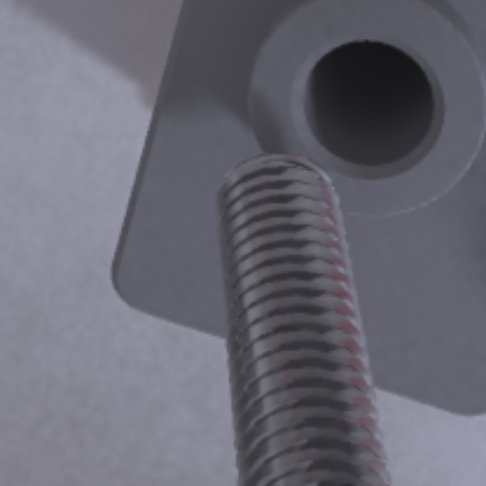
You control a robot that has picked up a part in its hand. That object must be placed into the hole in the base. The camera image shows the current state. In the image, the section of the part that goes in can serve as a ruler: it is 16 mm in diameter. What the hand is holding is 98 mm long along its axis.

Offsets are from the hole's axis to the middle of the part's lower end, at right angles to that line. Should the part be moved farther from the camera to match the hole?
No
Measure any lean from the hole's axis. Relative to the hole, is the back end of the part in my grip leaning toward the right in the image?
Yes
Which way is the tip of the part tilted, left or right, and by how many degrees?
Left, 15 degrees
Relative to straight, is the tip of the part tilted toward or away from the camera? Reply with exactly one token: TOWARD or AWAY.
TOWARD
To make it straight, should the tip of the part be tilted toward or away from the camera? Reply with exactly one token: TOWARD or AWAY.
AWAY
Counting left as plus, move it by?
-8.2 mm
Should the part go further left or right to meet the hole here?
right
